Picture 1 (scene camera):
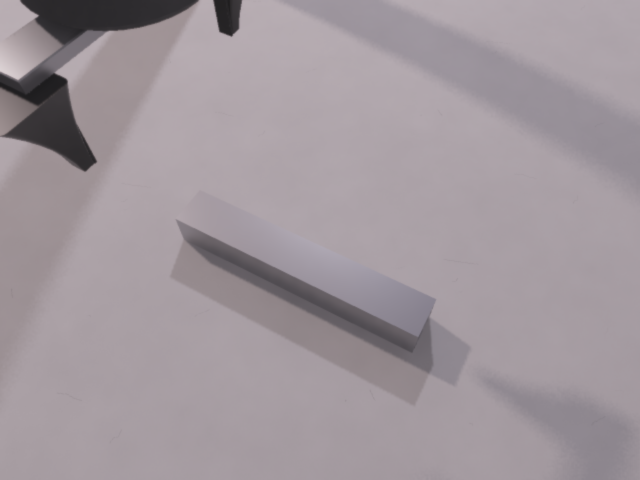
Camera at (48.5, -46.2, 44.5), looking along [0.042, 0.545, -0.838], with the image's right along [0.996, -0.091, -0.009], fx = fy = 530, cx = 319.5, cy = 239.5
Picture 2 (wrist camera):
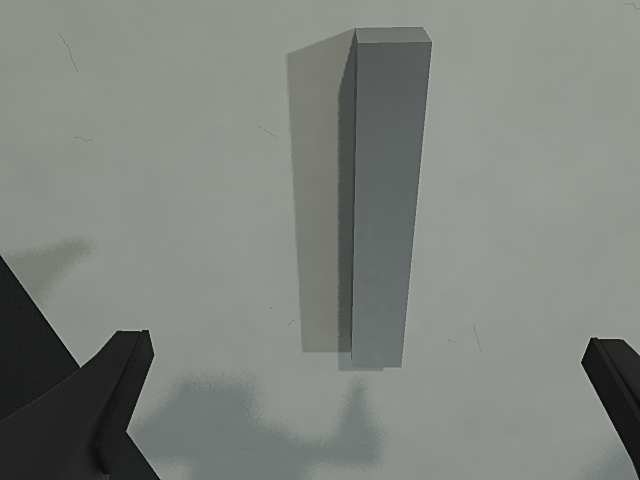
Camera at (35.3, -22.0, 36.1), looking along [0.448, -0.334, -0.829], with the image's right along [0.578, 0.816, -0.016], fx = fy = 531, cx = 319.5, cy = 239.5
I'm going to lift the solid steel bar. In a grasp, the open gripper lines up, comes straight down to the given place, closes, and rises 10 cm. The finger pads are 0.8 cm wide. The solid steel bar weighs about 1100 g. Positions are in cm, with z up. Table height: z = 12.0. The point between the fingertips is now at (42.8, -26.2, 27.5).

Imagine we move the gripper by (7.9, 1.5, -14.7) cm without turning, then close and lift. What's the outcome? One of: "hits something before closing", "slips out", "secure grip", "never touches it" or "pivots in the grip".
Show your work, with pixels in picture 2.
Open fingertips: (364, 214) and (554, 217)
Their height above the table: 0.8 cm
Way in: a finger hits the solid steel bar at (365, 227).
Answer: hits something before closing

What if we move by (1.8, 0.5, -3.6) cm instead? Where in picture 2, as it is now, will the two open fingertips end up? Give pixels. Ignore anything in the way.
(243, 285) and (575, 290)

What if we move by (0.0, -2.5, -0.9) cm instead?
(92, 355) and (473, 362)

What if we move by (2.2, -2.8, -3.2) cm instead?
(169, 346) and (481, 351)

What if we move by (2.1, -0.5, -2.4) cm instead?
(217, 333) and (561, 339)

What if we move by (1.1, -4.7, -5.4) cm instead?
(122, 305) and (401, 309)

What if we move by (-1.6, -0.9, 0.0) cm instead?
(67, 315) and (516, 322)

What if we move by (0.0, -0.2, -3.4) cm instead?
(180, 258) and (529, 263)
